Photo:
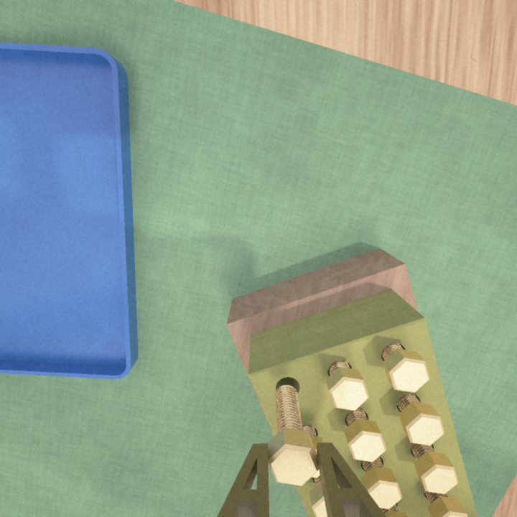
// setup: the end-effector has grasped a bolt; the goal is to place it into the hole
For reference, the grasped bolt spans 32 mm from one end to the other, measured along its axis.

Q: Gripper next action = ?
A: Shift the bolt 1 mm to the right and 4 mm further from the camera. Then slide it straight in.
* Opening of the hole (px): (287, 387)
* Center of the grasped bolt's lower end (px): (286, 393)
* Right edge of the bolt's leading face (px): (296, 392)
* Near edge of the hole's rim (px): (286, 377)
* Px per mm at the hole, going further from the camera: 2.2
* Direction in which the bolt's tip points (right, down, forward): [0.02, -0.22, 0.97]
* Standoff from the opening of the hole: 9 mm
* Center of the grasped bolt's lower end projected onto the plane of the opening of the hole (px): (284, 378)
